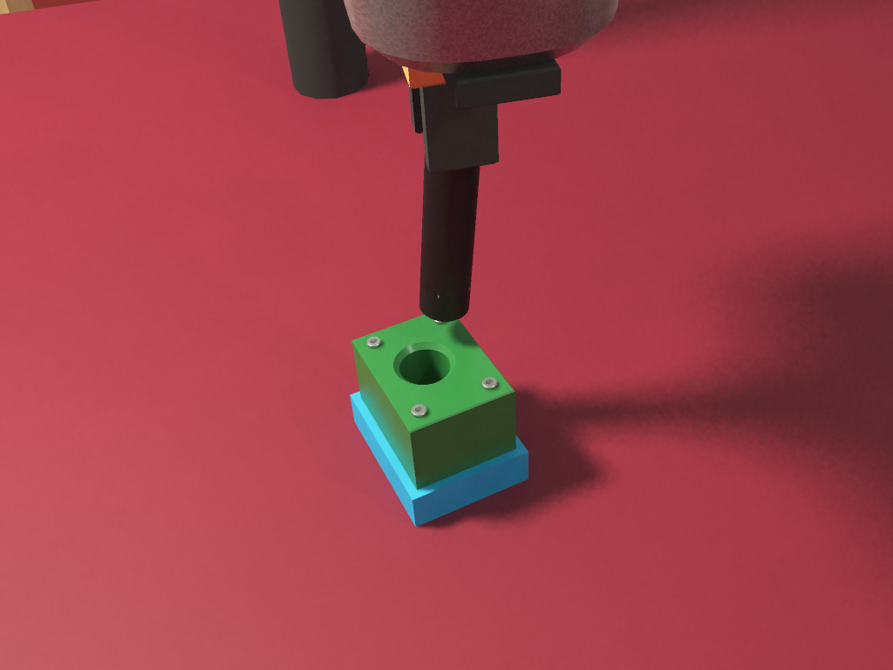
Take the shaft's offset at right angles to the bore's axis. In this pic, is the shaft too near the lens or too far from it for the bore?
Too far
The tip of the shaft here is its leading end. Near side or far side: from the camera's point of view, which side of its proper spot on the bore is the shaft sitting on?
Far side
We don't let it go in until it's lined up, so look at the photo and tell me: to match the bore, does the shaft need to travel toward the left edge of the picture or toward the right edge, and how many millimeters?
Toward the left edge, 7 mm
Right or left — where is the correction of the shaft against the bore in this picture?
Left
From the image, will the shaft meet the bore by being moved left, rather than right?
Yes
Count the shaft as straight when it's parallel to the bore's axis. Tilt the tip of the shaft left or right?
Right
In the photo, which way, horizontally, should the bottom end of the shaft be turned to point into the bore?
Right
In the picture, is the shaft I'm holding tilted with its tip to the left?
Yes
